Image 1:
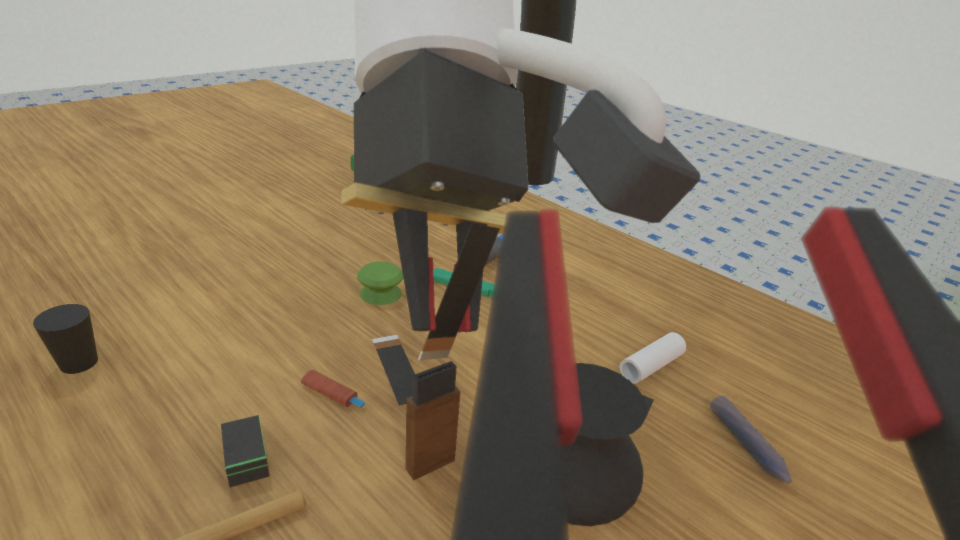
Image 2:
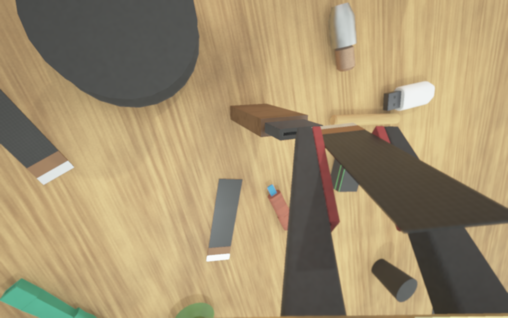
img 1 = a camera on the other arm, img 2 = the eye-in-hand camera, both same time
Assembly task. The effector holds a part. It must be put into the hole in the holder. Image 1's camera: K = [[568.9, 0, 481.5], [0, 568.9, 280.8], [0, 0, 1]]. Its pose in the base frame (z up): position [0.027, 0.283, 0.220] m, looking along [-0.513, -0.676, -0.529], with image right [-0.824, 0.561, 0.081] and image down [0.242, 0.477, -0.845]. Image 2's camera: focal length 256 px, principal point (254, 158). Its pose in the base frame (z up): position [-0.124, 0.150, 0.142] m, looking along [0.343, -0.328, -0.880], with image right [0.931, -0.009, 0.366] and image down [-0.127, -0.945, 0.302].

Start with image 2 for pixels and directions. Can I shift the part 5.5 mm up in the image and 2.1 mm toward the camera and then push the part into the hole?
Not yet. That move goes the wrong way. Tilt the part's back end 8° up in the image and 19° away from the camera, pivoting on its leading end. Turn it 6° clockwise, as seen from its back end. Shift the part 5.5 mm down in the image and 2.1 mm toward the camera. Then push it straight in.
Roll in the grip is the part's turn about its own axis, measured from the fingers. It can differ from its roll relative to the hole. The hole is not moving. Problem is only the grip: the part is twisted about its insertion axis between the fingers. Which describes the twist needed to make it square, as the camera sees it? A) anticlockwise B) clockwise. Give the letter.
B
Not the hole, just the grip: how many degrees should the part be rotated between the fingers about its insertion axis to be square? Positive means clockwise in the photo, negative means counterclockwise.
6°
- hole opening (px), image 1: (435, 370)
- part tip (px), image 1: (433, 358)
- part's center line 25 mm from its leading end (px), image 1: (454, 304)
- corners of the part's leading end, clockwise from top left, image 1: (418, 359), (446, 356), (447, 357), (419, 360)
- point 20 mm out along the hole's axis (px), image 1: (436, 333)
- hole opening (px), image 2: (302, 132)
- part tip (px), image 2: (330, 126)
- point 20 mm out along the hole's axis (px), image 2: (335, 146)
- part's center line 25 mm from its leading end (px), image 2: (359, 147)
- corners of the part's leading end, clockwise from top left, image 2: (308, 127), (353, 122), (353, 124), (308, 129)
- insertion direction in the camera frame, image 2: [-0.37, -0.30, 0.88]
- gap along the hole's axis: 11.6 mm
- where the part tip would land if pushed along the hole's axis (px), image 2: (311, 120)
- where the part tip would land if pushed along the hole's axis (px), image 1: (432, 380)
